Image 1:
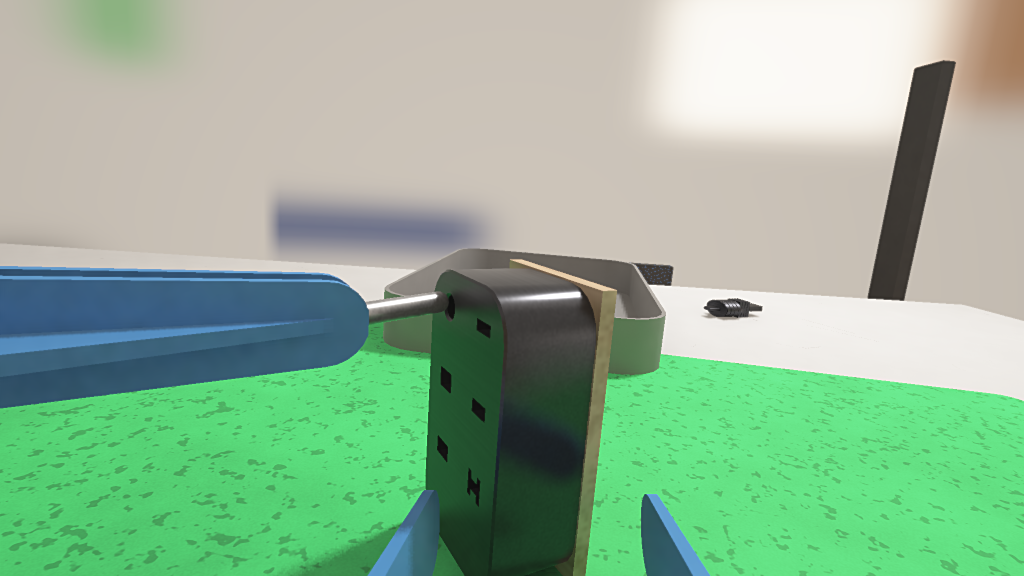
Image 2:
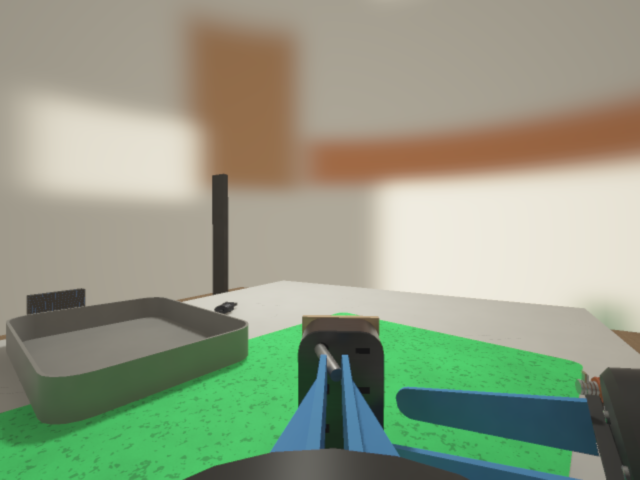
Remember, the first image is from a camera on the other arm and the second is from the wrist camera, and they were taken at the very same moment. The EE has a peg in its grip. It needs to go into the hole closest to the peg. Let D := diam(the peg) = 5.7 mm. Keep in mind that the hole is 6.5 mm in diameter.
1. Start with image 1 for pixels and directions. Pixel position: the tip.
(446, 300)
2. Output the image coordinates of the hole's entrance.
(449, 307)
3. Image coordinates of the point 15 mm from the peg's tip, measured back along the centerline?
(400, 308)
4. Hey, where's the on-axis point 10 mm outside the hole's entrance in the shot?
(414, 309)
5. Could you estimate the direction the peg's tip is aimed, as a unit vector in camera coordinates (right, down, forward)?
[0.68, -0.11, 0.72]
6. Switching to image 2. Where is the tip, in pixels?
(318, 347)
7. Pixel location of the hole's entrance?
(322, 349)
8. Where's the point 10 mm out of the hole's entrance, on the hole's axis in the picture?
(321, 357)
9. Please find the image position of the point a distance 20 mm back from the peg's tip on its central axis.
(329, 363)
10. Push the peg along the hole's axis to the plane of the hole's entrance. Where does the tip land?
(318, 347)
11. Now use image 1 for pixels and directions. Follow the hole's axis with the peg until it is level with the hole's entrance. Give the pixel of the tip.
(447, 300)
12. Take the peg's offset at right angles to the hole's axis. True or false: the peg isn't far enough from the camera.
False
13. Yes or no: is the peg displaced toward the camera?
No
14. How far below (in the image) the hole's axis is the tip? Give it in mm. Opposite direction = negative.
-1.8
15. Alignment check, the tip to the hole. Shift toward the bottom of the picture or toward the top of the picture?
Down
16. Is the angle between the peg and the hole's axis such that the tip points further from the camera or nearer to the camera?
Further
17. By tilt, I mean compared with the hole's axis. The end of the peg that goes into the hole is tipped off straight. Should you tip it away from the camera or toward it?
toward
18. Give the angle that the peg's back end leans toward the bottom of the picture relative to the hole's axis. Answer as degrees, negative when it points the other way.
5
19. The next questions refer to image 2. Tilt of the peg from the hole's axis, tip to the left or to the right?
Left
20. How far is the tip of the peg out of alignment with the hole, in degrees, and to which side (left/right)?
18 degrees, left
